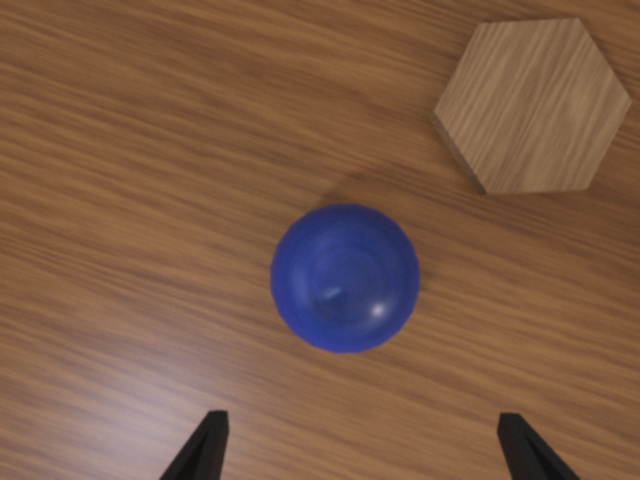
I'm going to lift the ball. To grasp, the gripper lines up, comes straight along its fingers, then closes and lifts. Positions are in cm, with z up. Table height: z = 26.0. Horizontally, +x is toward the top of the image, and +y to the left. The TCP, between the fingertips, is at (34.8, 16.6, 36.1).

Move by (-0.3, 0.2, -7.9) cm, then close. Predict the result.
The fingers miss it, and close on air.

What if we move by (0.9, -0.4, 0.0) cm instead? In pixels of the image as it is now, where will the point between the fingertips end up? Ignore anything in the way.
(378, 386)

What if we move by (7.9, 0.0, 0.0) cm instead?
(363, 118)
